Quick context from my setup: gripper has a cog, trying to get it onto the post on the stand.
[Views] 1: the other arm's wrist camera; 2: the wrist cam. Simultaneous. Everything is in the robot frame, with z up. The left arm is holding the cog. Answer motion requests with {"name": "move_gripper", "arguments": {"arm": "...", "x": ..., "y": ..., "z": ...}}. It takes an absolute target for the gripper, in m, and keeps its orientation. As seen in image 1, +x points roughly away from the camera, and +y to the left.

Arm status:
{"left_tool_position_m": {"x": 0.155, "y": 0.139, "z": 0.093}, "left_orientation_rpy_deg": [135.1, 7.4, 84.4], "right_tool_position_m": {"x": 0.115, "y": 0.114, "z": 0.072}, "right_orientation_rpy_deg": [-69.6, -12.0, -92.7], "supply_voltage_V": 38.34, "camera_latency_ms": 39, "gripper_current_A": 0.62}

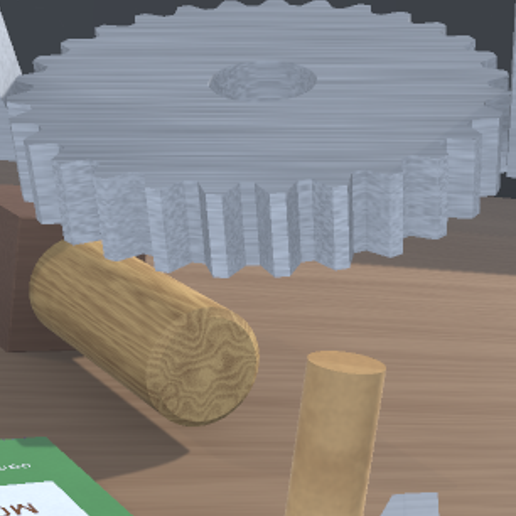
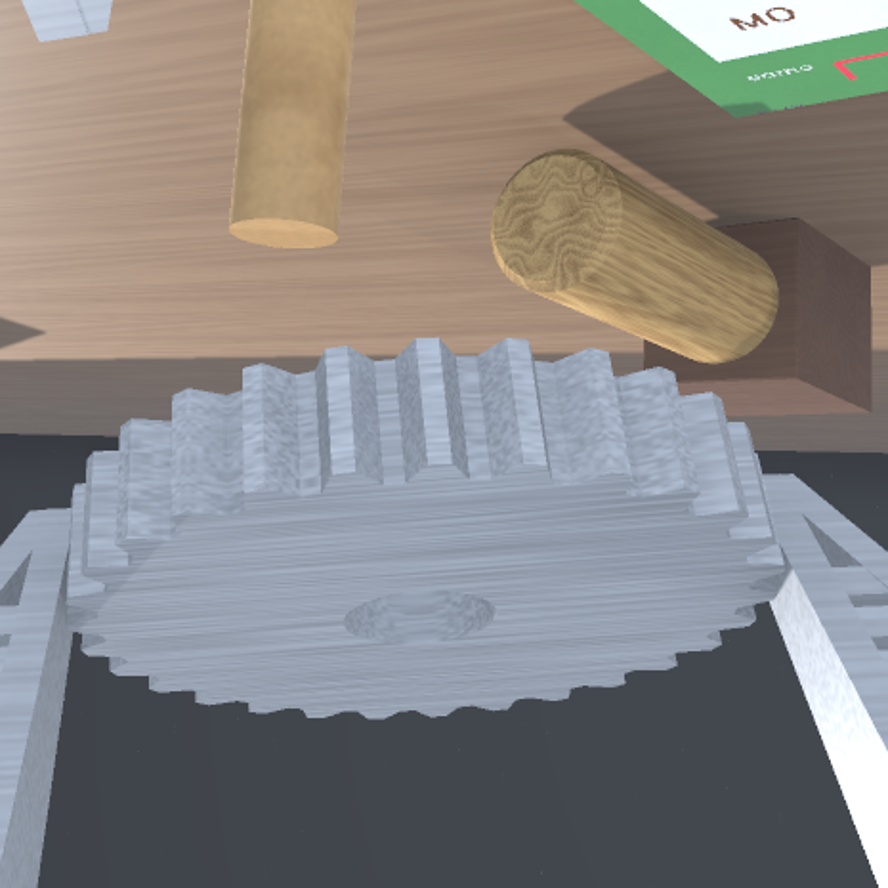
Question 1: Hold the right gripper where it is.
{"name": "move_gripper", "arguments": {"arm": "right", "x": 0.115, "y": 0.114, "z": 0.072}}

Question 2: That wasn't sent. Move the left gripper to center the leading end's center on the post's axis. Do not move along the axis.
{"name": "move_gripper", "arguments": {"arm": "left", "x": 0.155, "y": 0.128, "z": 0.093}}
